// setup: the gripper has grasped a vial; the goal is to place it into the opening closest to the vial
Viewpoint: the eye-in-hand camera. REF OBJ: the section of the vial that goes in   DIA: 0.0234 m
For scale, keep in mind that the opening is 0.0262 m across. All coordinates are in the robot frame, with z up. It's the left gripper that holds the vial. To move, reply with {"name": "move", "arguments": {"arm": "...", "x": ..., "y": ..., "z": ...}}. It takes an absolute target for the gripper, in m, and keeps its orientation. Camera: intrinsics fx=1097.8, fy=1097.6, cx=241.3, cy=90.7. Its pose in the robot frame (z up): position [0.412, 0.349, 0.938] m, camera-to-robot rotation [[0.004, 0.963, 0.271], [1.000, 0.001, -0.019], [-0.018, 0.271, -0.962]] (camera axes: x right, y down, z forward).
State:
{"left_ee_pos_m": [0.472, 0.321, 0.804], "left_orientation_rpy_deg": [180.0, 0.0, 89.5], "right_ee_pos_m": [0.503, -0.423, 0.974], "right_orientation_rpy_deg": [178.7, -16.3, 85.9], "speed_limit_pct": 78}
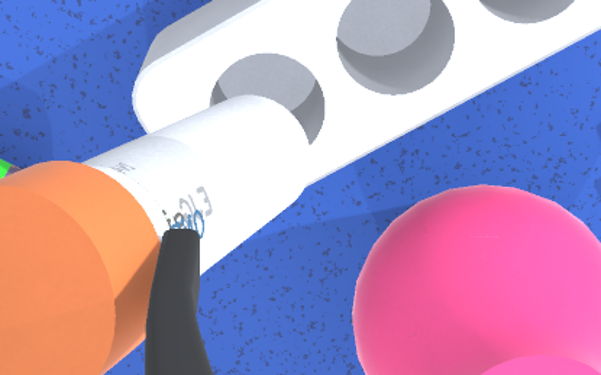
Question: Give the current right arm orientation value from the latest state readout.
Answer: [178.7, -16.3, 85.9]
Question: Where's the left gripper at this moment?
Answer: [0.472, 0.321, 0.804]
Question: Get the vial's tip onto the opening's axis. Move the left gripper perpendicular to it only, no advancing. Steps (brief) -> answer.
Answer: Now at [0.472, 0.321, 0.804]
Move by [0.003, 0.003, 0.000]
x: 0.472 + 0.003 = 0.475
y: 0.321 + 0.003 = 0.324
z: 0.804 + 0.000 = 0.804
=> {"name": "move", "arguments": {"arm": "left", "x": 0.475, "y": 0.324, "z": 0.804}}
